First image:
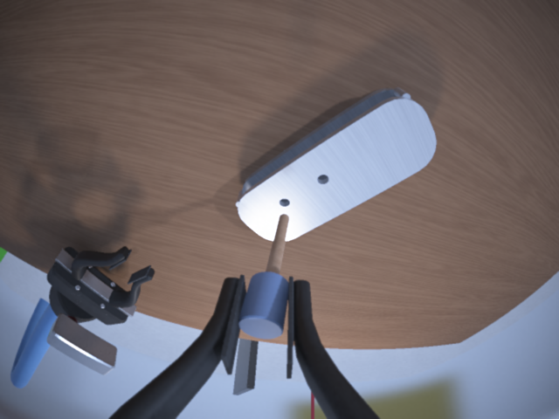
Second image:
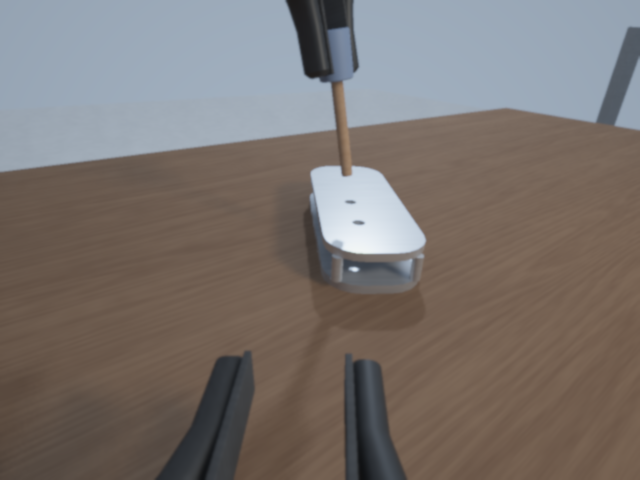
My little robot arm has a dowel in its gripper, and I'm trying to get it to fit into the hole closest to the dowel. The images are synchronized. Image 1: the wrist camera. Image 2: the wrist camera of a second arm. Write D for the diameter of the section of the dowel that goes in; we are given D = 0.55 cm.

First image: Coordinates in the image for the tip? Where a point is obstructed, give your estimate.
[284, 218]
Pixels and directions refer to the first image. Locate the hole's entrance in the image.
[284, 202]
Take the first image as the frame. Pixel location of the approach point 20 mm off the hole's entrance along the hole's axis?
[283, 226]
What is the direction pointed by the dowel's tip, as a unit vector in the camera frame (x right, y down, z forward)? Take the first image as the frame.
[0.14, -0.54, 0.83]
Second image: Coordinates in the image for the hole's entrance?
[358, 222]
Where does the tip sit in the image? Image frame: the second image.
[347, 174]
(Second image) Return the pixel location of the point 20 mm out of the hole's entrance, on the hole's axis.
[362, 184]
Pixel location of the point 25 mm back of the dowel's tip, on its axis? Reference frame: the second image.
[341, 122]
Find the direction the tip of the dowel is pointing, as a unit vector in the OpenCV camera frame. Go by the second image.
[0.13, 0.88, 0.45]
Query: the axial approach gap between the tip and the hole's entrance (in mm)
22.5
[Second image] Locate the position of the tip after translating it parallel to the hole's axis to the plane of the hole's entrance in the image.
[343, 217]
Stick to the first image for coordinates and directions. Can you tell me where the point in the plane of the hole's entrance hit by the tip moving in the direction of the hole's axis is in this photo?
[285, 190]
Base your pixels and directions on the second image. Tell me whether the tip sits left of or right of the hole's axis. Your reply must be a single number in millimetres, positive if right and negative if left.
-7.6
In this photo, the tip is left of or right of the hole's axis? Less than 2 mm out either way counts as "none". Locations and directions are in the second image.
left
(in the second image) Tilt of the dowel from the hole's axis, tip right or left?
right
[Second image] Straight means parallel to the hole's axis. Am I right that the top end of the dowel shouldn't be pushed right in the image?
No
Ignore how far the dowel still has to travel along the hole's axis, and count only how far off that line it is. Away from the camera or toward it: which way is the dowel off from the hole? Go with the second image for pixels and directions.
away
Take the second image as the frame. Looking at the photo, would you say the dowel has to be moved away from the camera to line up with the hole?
No
